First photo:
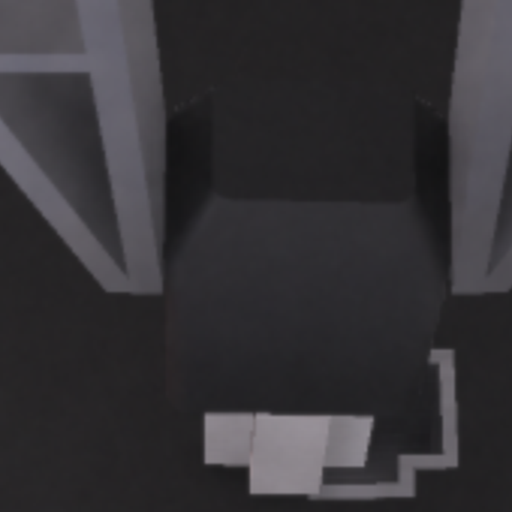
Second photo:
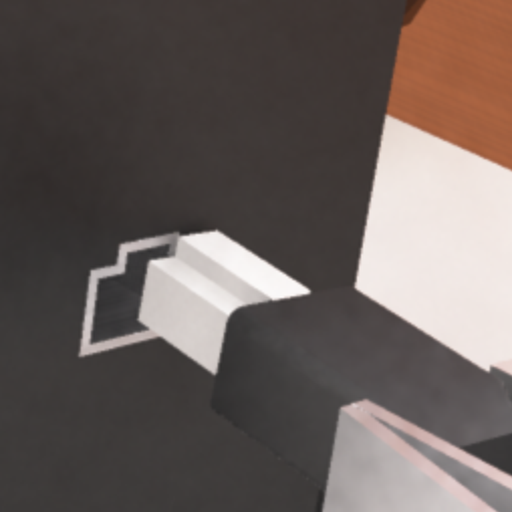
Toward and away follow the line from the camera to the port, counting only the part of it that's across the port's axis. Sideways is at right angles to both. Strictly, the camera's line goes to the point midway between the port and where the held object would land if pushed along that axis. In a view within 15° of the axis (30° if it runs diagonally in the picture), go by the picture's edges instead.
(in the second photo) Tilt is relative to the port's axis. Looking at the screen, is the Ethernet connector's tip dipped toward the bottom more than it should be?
No

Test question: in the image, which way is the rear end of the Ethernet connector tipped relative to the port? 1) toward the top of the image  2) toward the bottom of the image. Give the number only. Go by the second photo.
2

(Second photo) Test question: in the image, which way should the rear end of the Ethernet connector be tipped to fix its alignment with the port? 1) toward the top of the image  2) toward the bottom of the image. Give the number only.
1

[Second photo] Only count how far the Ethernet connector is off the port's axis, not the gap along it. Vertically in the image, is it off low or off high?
High

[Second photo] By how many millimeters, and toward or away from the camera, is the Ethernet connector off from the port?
4 mm away from the camera.

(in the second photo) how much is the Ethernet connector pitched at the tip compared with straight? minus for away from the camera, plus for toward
-2°

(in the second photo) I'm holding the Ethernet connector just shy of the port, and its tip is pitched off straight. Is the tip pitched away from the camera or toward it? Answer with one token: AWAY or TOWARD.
AWAY

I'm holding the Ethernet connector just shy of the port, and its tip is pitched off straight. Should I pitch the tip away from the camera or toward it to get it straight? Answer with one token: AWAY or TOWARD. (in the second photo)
TOWARD
